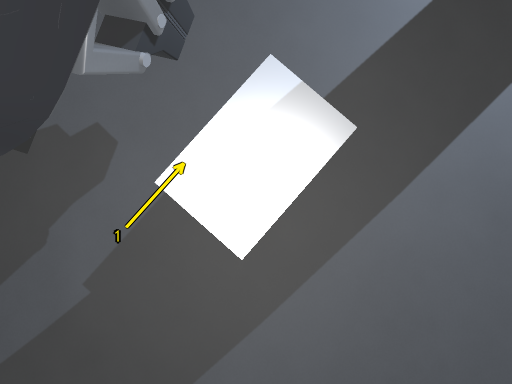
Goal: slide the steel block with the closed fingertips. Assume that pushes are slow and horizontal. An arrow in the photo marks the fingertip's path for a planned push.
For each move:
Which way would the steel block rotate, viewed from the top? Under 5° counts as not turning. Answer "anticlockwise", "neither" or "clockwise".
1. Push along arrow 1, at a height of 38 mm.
clockwise
